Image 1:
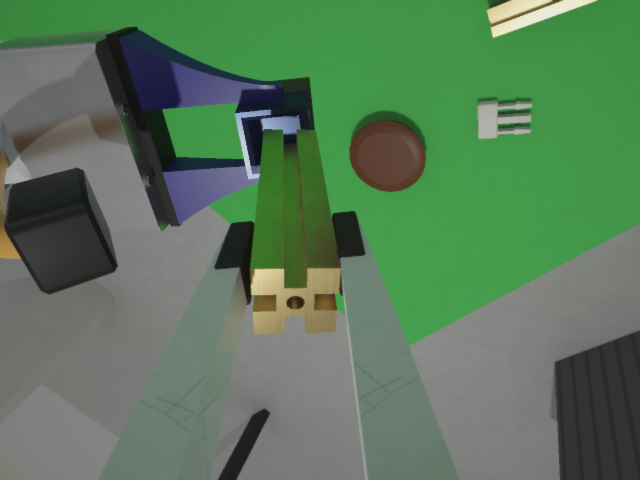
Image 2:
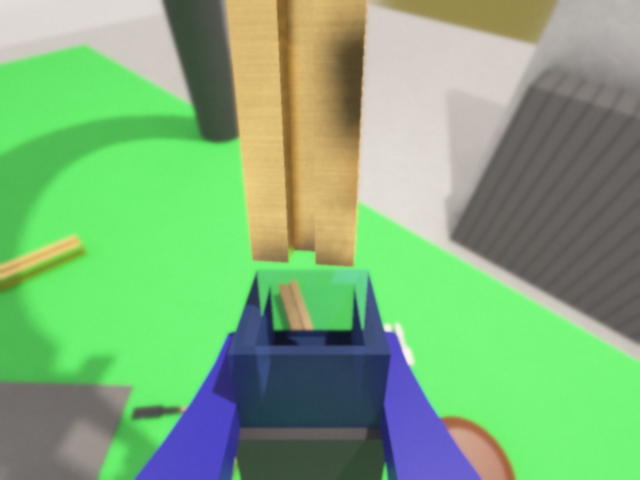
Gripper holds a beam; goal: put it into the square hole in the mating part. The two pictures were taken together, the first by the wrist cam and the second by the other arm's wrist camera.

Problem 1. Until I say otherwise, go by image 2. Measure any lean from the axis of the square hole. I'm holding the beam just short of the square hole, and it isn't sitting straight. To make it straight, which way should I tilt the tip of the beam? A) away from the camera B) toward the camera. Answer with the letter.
A
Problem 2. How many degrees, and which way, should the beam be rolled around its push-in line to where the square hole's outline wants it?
8° counterclockwise.
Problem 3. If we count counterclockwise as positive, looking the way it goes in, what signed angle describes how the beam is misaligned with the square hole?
-8°
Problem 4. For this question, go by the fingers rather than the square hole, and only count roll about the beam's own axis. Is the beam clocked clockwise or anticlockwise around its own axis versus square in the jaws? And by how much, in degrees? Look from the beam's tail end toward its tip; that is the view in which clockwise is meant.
Clockwise, 8°
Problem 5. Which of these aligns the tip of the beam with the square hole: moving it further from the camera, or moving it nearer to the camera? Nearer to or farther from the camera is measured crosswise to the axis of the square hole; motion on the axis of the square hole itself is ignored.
Nearer
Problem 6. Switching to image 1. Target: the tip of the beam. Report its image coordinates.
(289, 153)
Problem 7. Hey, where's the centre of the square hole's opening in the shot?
(276, 144)
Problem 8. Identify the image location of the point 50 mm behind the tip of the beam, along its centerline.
(292, 219)
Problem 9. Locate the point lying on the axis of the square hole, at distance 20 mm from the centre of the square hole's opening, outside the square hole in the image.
(273, 164)
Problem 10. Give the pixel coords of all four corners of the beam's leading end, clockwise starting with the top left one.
(263, 129), (315, 129), (314, 176), (265, 176)
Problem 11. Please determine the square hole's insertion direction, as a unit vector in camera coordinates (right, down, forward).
[-0.03, -0.57, 0.82]
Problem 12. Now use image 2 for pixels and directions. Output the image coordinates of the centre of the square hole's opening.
(311, 303)
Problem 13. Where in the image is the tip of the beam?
(310, 242)
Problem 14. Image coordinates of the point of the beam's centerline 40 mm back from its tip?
(306, 30)
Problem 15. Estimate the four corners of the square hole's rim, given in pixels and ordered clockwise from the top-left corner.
(269, 277), (354, 277), (365, 338), (253, 338)
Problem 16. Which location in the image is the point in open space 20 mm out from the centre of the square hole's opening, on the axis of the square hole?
(309, 220)
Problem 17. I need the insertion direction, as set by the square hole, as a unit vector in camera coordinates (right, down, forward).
[0.00, 0.90, 0.44]
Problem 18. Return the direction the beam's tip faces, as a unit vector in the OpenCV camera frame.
[0.00, 0.91, 0.41]
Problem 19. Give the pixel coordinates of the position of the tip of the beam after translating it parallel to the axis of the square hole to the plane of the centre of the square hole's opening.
(310, 287)
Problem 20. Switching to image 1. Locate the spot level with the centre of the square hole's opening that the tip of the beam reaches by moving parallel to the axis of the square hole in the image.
(290, 142)
